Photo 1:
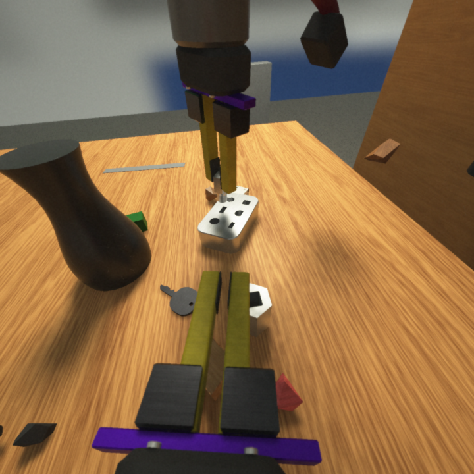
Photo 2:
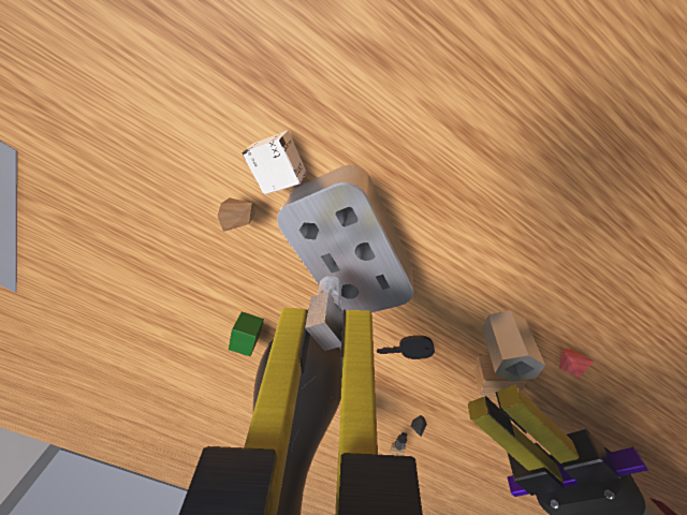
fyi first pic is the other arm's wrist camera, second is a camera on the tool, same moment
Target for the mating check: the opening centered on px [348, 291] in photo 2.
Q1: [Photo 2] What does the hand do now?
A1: Swing the gripped piece's rear end 5° left, pivoting on its tip. Shift the gripped piece 11.5 mm right and 19.4 mm to the far side. Then push it straight in.
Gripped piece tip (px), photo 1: x=222, y=200
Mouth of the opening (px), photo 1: x=214, y=221
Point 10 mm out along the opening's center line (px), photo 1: x=213, y=214
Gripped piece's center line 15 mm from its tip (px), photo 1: x=221, y=189
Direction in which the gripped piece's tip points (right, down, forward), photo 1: [0.00, 0.67, 0.74]
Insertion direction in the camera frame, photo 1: [0.05, 0.71, 0.70]
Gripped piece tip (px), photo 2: x=330, y=283
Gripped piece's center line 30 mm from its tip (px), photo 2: x=326, y=326
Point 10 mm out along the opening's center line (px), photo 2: x=346, y=302
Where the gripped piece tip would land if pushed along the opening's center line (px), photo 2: x=335, y=265
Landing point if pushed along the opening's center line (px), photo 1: x=223, y=210
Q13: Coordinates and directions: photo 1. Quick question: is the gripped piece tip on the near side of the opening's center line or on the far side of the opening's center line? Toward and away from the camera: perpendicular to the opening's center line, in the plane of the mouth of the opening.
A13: Far side
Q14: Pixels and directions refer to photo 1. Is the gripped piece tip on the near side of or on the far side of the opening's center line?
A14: Far side
